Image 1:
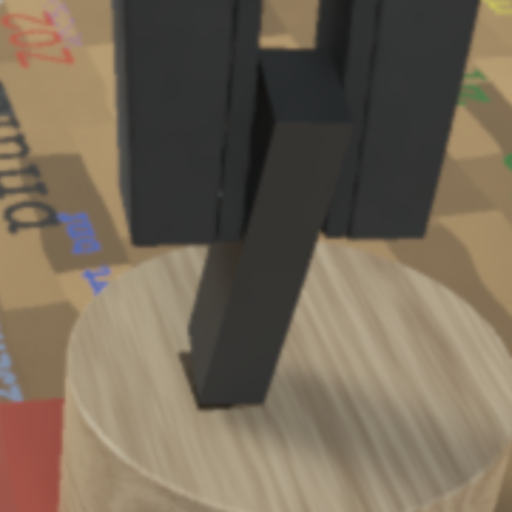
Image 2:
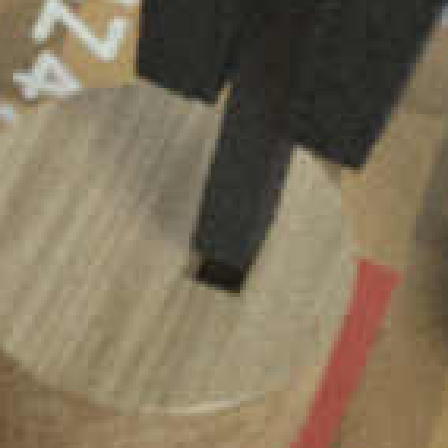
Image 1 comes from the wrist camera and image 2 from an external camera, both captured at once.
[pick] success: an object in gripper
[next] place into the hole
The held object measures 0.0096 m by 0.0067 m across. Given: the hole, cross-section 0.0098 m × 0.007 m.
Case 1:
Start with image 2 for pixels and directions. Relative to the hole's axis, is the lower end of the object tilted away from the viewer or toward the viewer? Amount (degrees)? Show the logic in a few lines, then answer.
Lower end at [231, 237]
30 mm back along its center line: [289, 19]
If it were straight, that would be at [279, 63]
The difference has a component of 51.3 px away from the viewer
At about 7.18 px/mm, that's 51.3 / 7.18 = 7.1 mm
Its upper end leans asin(7.1 / 30) = 14° that way, so its lower end points toward the viewer
=> Toward, 14°
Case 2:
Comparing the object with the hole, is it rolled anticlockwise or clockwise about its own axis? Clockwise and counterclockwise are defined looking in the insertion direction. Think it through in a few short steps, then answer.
Across its lower end, its midline runs from [204, 226] to [257, 248]
Matched to the hole, that would run from [203, 228] to [258, 246]
So it's rolled about 5° clockwise
=> Clockwise
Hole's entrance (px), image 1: [220, 378]
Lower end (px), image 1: [225, 365]
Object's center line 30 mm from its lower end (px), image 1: [287, 146]
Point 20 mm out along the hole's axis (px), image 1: [239, 211]
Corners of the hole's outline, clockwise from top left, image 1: [176, 352], [240, 346], [265, 405], [198, 411]
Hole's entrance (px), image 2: [225, 255]
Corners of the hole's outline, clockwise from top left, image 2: [212, 215], [267, 235], [238, 297], [182, 276]
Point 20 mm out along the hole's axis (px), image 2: [255, 146]
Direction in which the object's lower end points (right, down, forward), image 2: [-0.06, 0.67, 0.74]
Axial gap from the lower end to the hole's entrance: 2.4 mm
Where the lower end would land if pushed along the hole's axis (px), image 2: [227, 249]
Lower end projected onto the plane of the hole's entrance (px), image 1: [223, 384]
